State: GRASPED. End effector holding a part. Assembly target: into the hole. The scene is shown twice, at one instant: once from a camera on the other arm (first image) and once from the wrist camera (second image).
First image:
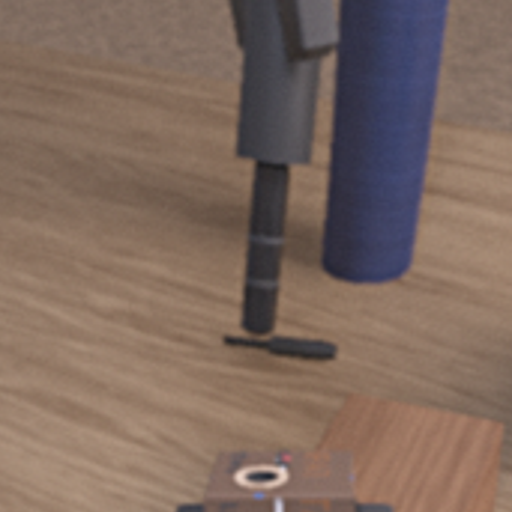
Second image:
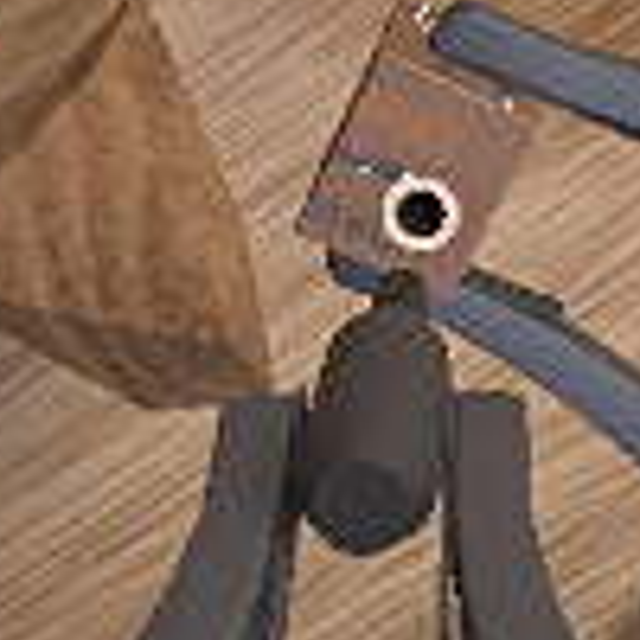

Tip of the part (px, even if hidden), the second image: (401, 292)
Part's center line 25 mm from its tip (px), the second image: (390, 353)
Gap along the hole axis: 28 mm
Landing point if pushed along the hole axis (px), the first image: (261, 476)
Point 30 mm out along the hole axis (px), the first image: (256, 321)
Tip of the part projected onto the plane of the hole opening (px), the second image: (420, 213)
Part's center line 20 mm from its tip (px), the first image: (267, 220)
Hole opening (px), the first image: (261, 476)
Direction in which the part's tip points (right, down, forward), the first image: [-0.12, 0.94, 0.33]
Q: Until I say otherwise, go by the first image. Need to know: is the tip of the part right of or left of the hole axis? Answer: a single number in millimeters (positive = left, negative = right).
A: 0
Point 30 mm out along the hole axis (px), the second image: (400, 299)
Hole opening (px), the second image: (420, 214)
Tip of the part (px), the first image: (257, 332)
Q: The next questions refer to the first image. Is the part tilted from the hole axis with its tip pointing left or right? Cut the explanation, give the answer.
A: Left
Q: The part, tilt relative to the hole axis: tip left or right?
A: Left
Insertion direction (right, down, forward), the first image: [0.00, 0.94, 0.35]
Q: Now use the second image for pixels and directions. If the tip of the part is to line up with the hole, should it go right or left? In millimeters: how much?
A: 0 mm
